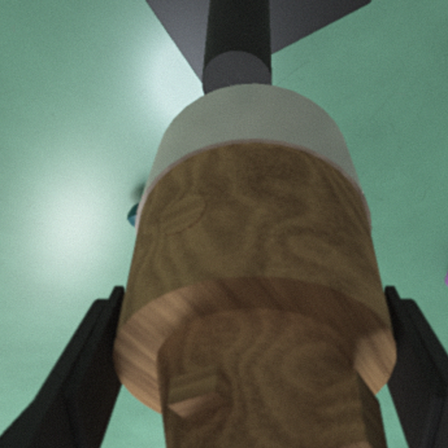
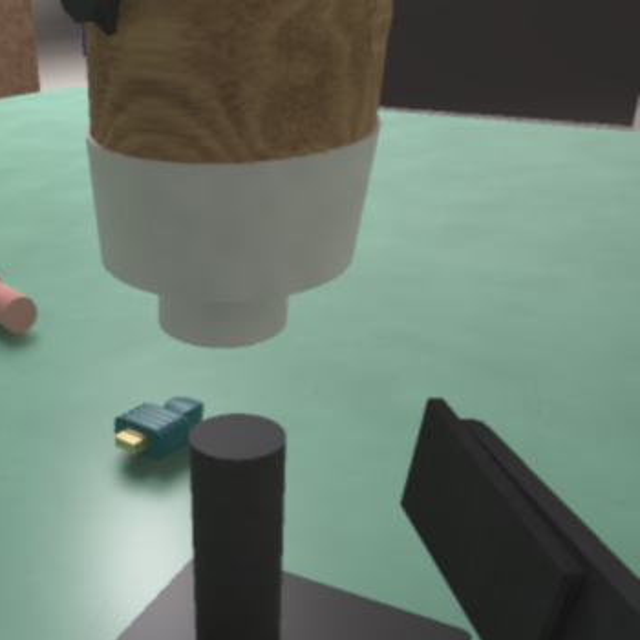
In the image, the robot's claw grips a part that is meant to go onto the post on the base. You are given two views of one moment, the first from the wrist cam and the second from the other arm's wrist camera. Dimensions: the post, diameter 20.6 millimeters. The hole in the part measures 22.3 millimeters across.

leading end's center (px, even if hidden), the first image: (252, 142)
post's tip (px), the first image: (237, 85)
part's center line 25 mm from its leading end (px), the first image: (253, 204)
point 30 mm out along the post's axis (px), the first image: (234, 152)
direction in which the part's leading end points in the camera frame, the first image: [-0.01, -0.77, 0.63]
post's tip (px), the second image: (237, 435)
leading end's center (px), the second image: (221, 320)
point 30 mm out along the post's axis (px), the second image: (236, 303)
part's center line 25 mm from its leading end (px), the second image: (226, 194)
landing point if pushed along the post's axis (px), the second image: (222, 444)
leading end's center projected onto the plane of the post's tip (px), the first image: (252, 80)
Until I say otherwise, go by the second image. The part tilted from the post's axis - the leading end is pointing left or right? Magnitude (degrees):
2.5 degrees left
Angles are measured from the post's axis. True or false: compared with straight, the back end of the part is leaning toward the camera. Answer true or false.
true
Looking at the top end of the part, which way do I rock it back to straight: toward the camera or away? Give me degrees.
Away from the camera, 4.5°
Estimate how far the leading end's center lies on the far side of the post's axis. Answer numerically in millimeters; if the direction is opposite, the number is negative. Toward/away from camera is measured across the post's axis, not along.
-4
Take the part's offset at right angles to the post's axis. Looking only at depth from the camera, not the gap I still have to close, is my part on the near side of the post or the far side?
It's on the near side.
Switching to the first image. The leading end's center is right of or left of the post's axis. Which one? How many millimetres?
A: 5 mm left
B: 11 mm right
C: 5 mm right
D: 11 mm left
C
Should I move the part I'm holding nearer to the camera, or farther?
I should move it farther.
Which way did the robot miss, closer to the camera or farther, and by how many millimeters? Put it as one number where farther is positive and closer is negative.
-2 mm
